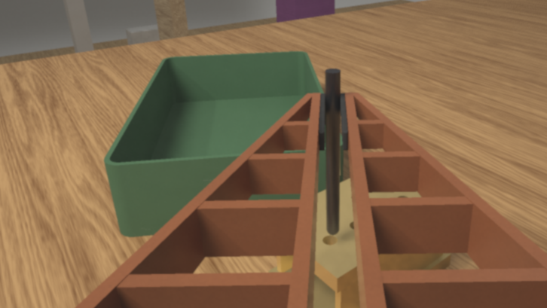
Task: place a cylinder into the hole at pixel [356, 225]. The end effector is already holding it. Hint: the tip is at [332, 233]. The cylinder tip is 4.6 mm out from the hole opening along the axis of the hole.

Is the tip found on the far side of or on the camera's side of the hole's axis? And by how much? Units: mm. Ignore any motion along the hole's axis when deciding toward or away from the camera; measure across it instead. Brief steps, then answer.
Tip at [332, 233], hole at [356, 225]
Gap along the axis ≈ 4.6 mm
Pushed straight in, it lands at [332, 243]
Its miss has a component of 18.8 px towards the camera
Scale that way ≈ 1.64 px/mm
Offset = 18.8 / 1.64 = 11.5 mm
=> camera's side, 11.5 mm
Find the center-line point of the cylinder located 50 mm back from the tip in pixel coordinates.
[332, 109]
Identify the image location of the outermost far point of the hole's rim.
[356, 221]
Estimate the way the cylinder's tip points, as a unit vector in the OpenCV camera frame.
[0.00, 0.91, 0.40]
